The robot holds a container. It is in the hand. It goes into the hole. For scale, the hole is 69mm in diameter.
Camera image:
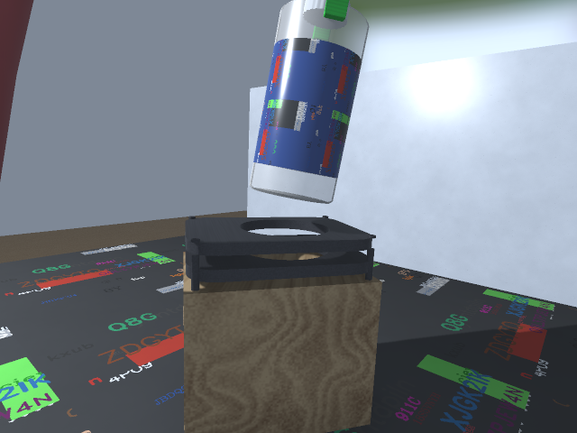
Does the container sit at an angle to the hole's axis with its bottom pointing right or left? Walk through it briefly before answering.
Bottom at (290, 195)
50 mm back along its center line: (303, 130)
If it were straight, that would be at (293, 129)
The difference has a component of 9.9 px right
At about 1.33 px/mm, that's 9.9 / 1.33 = 7.4 mm
Its top leans asin(7.4 / 50) = 9° that way, so its bottom points left
Final answer: Left
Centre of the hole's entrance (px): (284, 226)
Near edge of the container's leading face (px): (291, 198)
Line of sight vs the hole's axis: 80 deg
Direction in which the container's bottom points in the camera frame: [-0.19, 0.97, 0.12]
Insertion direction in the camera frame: [-0.04, 0.99, 0.15]
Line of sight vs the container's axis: 86 deg
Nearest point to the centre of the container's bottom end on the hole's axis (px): (285, 195)
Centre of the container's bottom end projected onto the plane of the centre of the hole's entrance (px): (289, 226)
